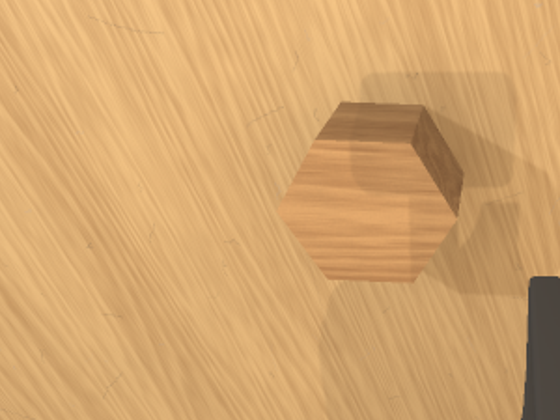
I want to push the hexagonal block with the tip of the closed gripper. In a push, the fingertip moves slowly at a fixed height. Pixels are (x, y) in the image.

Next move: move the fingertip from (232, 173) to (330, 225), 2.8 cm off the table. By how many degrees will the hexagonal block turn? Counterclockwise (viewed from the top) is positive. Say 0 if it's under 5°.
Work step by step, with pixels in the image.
In the image, it goes mostly right.
The center of mass is at (376, 190). Projected to the push's height, it's at (370, 205).
The push's line passes below the center of mass.
Pushing right, below the center of mass, turns it counterclockwise.
Answer: 28
